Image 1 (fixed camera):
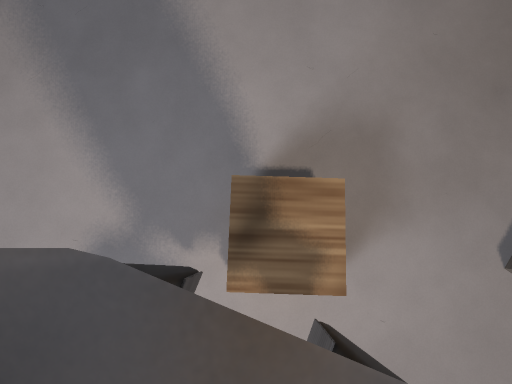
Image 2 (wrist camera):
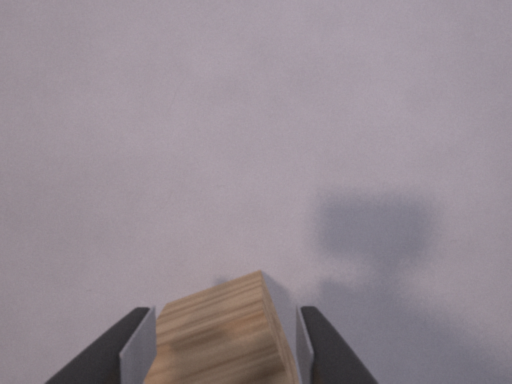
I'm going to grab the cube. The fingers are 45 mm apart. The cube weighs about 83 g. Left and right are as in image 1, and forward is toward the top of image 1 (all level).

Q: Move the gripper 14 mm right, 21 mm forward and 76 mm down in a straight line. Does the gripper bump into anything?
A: Yes.
